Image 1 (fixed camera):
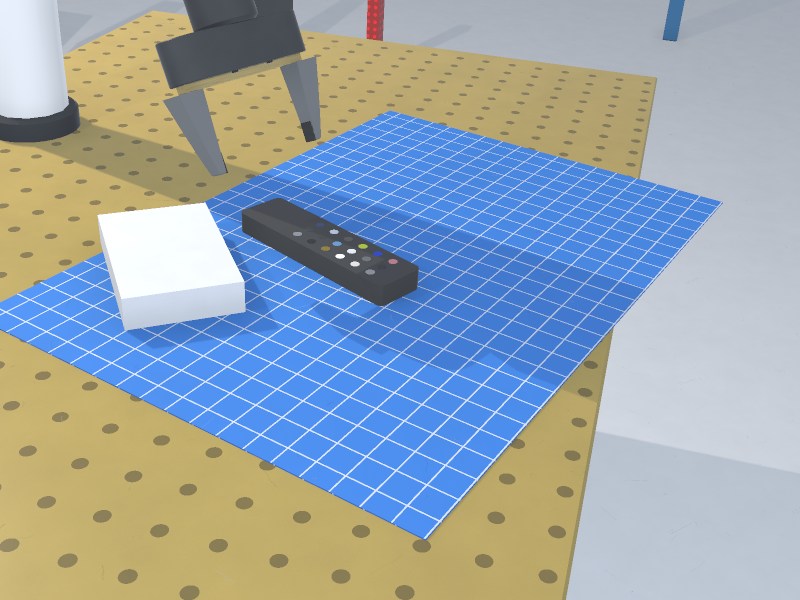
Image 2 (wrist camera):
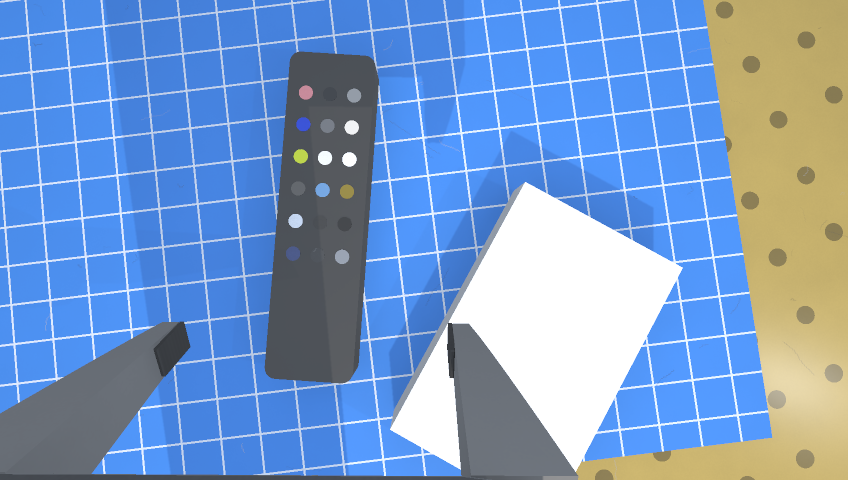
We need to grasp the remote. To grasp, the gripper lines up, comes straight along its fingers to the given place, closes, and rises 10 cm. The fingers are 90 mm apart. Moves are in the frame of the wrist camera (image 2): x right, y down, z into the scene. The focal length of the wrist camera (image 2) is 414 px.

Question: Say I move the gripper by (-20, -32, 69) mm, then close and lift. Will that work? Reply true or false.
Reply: true

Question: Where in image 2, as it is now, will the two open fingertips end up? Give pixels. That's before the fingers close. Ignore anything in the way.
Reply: (226, 241) and (401, 242)

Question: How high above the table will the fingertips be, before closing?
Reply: 7 mm
